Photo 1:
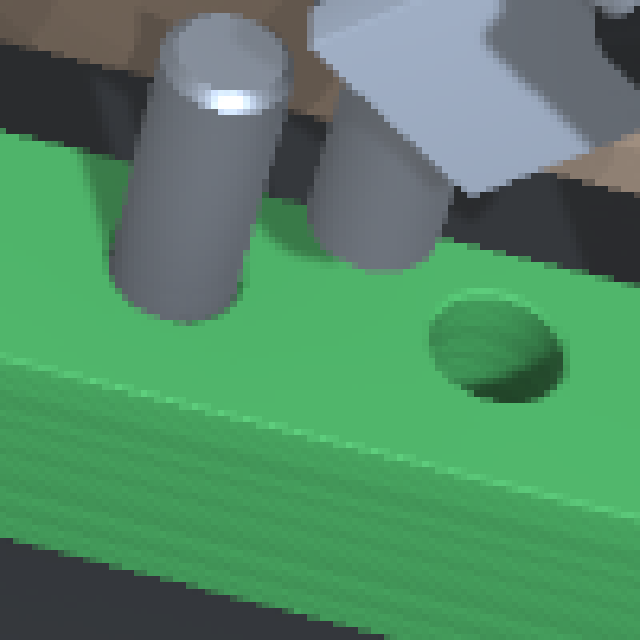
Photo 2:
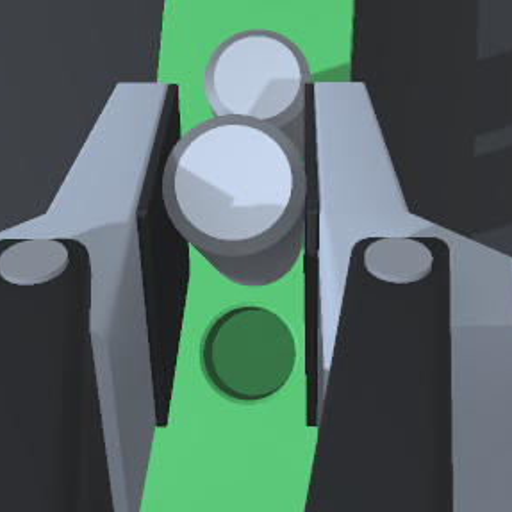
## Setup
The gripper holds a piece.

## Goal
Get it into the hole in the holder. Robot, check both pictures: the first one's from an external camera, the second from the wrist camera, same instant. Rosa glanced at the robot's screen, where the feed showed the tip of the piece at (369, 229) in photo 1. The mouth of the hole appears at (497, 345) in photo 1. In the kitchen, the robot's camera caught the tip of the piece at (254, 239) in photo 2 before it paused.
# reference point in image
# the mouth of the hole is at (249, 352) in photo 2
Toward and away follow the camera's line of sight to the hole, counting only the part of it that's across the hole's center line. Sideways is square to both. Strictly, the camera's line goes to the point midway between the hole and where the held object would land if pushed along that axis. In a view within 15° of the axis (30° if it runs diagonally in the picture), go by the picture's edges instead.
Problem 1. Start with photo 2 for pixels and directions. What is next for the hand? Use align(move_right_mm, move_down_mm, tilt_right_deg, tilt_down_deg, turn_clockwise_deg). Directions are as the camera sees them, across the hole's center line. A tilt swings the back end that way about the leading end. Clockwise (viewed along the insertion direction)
align(-1.0, 14.8, 0, 0, 0)
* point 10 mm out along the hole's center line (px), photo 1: (521, 279)
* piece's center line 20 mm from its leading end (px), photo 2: (247, 219)
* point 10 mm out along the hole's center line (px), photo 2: (246, 353)
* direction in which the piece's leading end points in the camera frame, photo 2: [-0.01, 0.20, 0.98]
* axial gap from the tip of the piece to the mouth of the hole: 11.5 mm
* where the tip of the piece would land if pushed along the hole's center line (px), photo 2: (257, 247)
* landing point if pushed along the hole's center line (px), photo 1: (346, 307)
